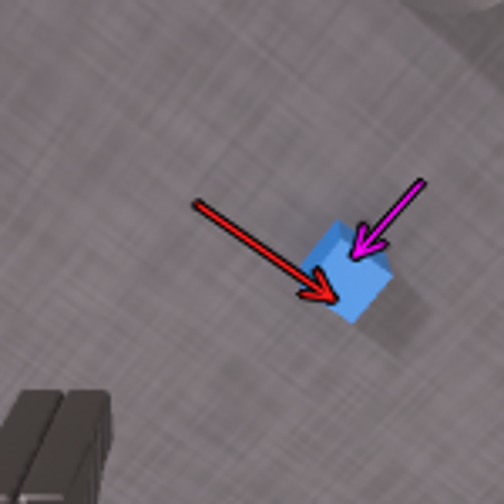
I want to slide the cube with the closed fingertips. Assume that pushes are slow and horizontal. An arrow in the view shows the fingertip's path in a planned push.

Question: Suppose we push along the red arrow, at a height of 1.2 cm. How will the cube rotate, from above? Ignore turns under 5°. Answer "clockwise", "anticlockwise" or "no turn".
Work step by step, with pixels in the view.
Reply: The push goes from (197, 204) to (331, 298).
In the view, it goes mostly right.
The center of mass is at (344, 270).
The push's line passes below the center of mass.
Pushing right, below the center of mass, turns it counterclockwise.
Answer: anticlockwise
